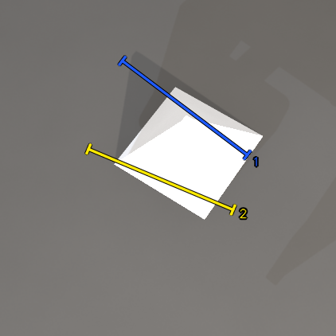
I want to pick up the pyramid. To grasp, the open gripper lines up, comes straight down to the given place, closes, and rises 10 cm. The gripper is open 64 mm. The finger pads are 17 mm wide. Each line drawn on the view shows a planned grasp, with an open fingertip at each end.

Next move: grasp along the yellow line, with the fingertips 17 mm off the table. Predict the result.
The fingers miss it, and close on air.
